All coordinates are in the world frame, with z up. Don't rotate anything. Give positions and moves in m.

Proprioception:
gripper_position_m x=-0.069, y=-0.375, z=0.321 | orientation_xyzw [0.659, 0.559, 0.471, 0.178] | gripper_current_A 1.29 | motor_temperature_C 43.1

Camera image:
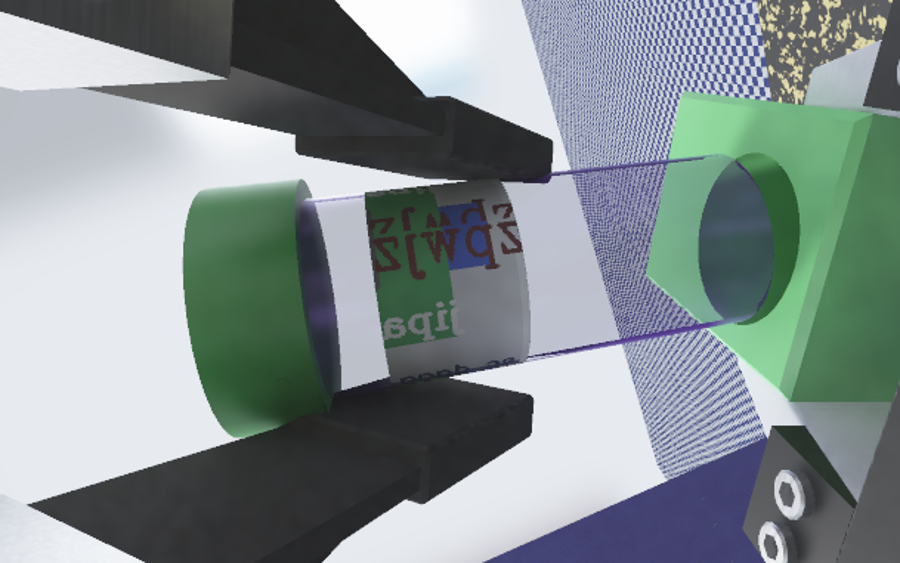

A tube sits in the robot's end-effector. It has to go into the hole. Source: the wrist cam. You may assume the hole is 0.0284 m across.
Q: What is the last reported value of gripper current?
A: 1.29 A
